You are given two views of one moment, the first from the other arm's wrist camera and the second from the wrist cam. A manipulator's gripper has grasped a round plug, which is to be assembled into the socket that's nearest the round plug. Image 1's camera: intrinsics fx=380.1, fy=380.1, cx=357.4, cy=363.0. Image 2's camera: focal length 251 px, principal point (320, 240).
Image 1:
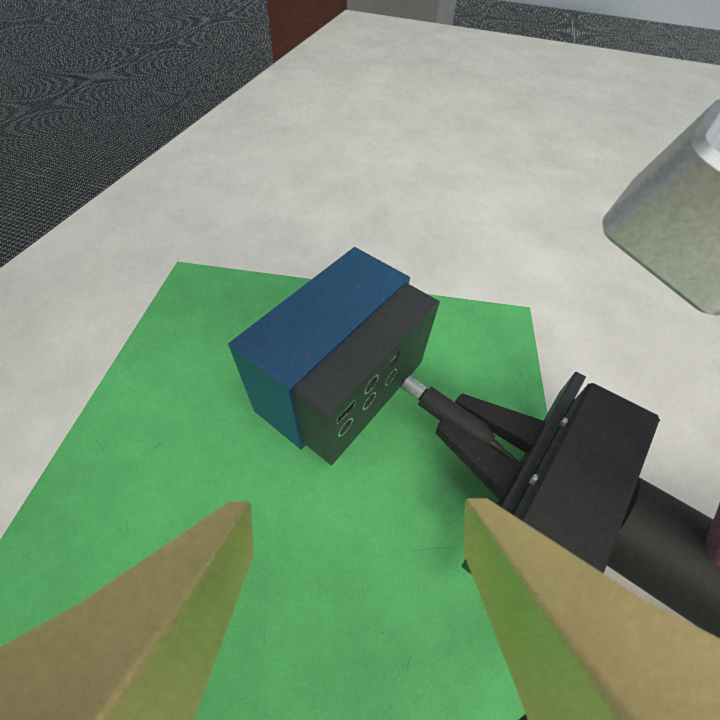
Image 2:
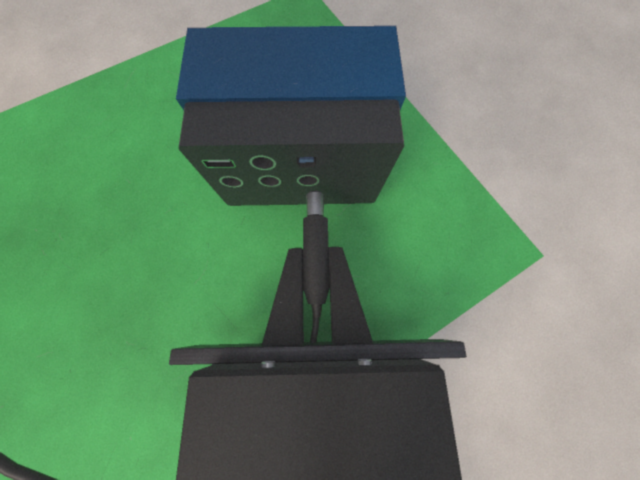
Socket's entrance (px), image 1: (390, 377)
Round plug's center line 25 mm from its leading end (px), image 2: (315, 241)
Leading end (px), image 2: (314, 193)
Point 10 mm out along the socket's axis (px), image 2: (308, 198)
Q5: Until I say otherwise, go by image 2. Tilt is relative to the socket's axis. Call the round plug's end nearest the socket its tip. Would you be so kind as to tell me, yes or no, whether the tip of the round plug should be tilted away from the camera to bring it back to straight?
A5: Yes
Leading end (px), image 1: (403, 380)
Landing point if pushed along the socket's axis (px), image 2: (314, 181)
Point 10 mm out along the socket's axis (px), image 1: (405, 387)
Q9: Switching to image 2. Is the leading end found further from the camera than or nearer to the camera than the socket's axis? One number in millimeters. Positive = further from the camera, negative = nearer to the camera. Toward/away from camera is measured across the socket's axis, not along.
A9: 1
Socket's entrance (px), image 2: (308, 180)
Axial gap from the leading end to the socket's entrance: 6 mm
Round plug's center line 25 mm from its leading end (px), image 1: (441, 407)
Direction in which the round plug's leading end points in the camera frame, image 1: [-0.78, -0.56, 0.29]
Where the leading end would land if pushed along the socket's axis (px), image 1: (394, 374)
